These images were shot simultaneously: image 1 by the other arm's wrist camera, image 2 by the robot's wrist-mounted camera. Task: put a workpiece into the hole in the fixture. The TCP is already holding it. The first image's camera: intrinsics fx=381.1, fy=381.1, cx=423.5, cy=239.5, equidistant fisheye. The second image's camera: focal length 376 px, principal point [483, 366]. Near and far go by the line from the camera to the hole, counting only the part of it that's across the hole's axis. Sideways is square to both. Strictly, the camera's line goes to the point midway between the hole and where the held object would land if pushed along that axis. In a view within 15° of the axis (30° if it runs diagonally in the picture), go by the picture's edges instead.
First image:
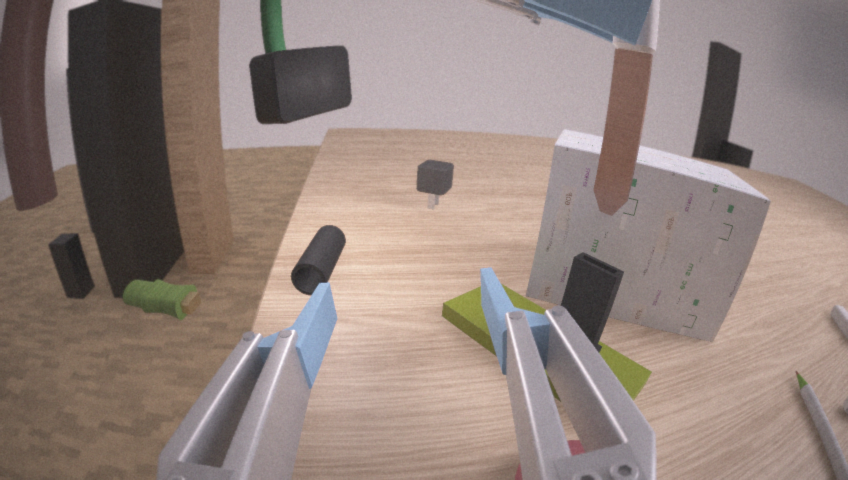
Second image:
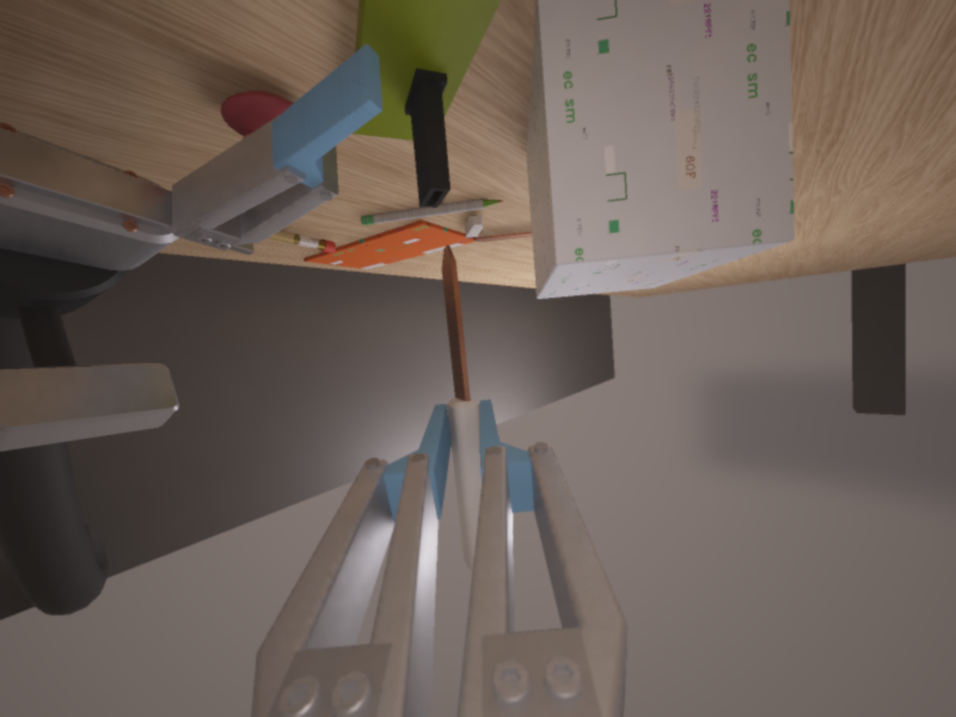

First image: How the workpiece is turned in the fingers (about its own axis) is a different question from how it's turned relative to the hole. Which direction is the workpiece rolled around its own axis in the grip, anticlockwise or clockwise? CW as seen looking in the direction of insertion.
Clockwise
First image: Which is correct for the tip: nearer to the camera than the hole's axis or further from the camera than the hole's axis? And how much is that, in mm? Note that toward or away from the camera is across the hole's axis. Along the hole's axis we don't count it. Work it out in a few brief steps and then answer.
The first image: tip at [606, 213], hole at [599, 264]
The second image: tip at [446, 246], hole at [434, 198]
Let g be the gap along the axis, d the offset away from the first image's camera, and s the offset to the right in the first image
s ≈ -2.7 mm
In the first image it looks 20.9 mm out along the axis: 0.91 g + 0.41 d = 20.9
In the second image it looks 3.4 mm across the axis (right is positive): 1.0 d + 0.07 s = 3.4
Solving: g = 21.4 mm, d = 3.6 mm
So: Further, 3.6 mm
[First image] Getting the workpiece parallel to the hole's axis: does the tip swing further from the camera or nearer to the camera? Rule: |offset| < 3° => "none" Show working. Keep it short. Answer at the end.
If it were straight, the workpiece would be seen about 73° from end-on
It's seen about 74° from end-on
Its back end leans 74 - 73 = 1° further from the camera, so its tip points nearer to the camera
So: none
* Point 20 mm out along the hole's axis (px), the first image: [610, 220]
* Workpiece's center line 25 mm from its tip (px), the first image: [618, 154]
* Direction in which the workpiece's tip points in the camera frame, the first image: [-0.06, 0.91, 0.42]
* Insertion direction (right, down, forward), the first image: [-0.06, 0.90, 0.43]
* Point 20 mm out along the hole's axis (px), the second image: [438, 245]
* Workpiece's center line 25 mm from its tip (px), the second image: [452, 304]
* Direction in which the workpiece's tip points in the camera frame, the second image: [-0.10, -0.99, -0.07]
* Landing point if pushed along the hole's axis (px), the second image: [441, 195]
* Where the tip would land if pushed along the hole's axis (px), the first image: [594, 259]
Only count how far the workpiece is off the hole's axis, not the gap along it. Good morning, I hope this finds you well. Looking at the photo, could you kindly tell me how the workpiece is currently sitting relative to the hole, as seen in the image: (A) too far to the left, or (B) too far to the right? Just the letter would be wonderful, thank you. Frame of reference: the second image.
B
